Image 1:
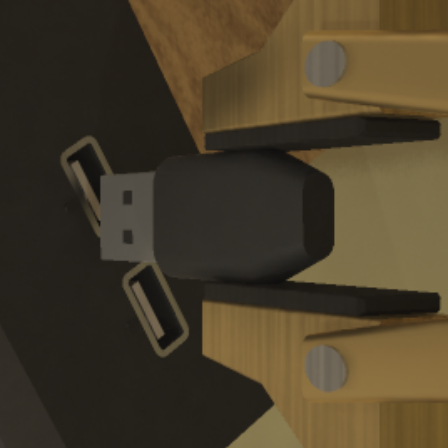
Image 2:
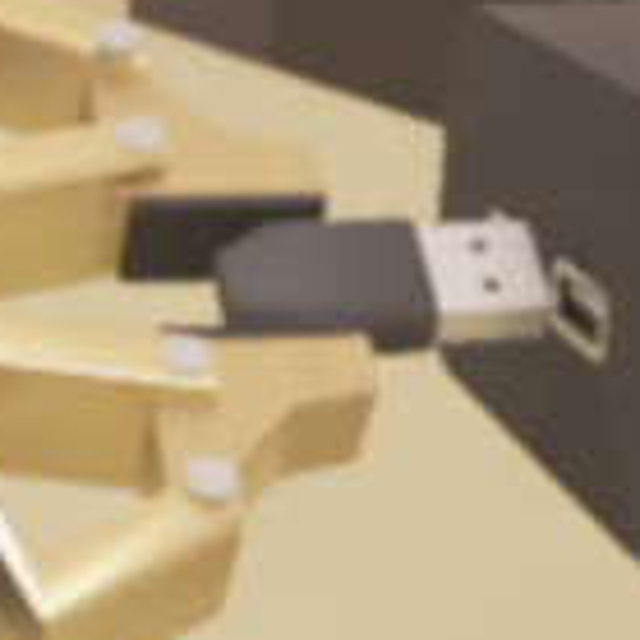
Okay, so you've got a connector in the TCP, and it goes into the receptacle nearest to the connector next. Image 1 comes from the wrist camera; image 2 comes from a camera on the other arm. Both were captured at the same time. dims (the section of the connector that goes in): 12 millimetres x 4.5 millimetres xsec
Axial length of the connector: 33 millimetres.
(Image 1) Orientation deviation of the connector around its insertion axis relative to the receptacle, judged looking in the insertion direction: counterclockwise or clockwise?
clockwise

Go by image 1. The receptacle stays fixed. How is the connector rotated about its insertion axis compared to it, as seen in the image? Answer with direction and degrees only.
clockwise 31.1 degrees

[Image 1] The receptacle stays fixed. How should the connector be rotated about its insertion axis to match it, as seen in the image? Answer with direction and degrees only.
counterclockwise 31.1 degrees

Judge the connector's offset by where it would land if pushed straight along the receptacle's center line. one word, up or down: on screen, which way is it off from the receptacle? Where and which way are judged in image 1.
down

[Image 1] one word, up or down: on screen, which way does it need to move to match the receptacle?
up

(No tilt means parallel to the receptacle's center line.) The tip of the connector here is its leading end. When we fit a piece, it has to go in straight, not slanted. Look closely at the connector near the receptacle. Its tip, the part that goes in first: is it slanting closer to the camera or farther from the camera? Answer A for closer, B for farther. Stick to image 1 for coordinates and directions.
A

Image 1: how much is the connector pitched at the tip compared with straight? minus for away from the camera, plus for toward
+2.0°
